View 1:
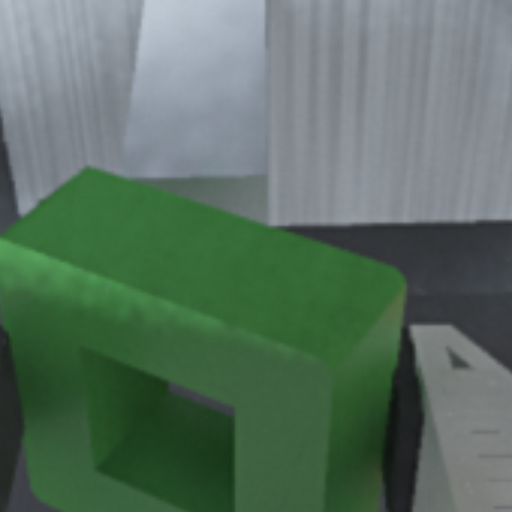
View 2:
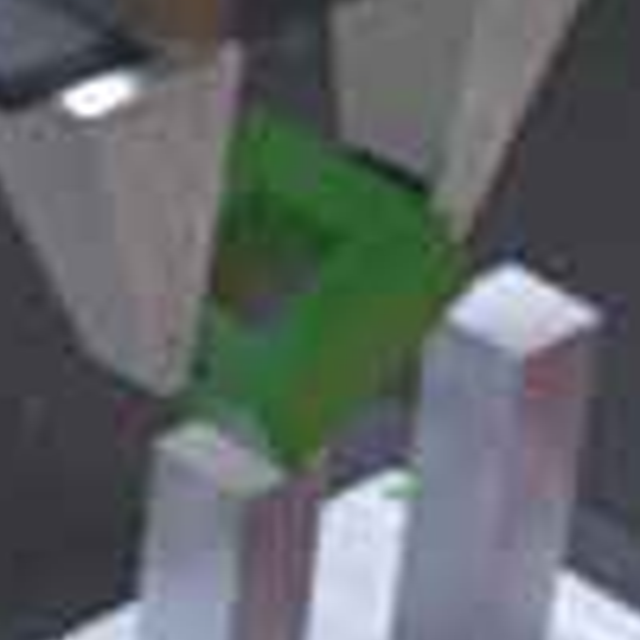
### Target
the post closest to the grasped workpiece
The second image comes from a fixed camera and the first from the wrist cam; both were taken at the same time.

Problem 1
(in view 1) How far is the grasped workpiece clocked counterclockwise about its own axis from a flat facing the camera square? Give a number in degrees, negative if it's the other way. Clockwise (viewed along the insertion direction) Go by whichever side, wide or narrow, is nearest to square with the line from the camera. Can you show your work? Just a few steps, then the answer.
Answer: Across its leading end, its midline runs from [93, 303] to [391, 417]
Square to the camera, that would run from [106, 241] to [361, 472]
So it's rolled about 31° counterclockwise
Answer: 31
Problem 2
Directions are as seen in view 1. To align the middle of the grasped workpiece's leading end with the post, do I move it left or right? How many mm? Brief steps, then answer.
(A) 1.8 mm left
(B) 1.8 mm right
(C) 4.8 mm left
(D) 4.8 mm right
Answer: Leading end at [234, 357], post at [197, 237]
Gap along the axis ≈ 20.0 mm
Pushed straight on, it lands at [236, 248]
Its miss has a component of 39.6 px right
Scale that way ≈ 8.33 px/mm
Offset = 39.6 / 8.33 = 4.8 mm
Answer: C
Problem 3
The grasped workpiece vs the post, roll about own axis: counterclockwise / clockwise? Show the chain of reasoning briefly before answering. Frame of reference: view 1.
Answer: Across its leading end, its midline runs from [93, 303] to [391, 417]
Matched to the post, that would run from [94, 307] to [391, 413]
So it's rolled about 2° clockwise
Answer: clockwise
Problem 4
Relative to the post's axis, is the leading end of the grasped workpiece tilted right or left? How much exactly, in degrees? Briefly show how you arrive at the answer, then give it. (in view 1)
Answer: Leading end at [234, 357]
10 mm back along its center line: [185, 411]
If it were straight, that would be at [233, 421]
The difference has a component of 47.9 px left
At about 9.65 px/mm, that's 47.9 / 9.65 = 5.0 mm
Its back end leans asin(5.0 / 10) = 30° that way, so its leading end points right
Answer: 30° right
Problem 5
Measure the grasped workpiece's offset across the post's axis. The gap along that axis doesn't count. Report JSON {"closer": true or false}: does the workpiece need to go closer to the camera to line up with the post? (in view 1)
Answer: {"closer": true}
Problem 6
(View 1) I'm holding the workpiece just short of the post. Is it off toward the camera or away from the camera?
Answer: It's off away from the camera.
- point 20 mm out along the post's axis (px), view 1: [191, 346]
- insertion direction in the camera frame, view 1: [0.03, -0.71, 0.70]
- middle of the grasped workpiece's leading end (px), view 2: [287, 320]
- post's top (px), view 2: [241, 448]
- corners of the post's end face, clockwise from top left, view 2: [154, 443], [241, 400], [329, 454], [242, 498]
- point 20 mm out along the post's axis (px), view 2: [254, 327]
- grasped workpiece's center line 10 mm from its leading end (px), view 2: [266, 278]
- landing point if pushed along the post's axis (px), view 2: [274, 442]
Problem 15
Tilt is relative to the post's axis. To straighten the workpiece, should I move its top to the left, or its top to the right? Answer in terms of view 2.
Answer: Top to the right
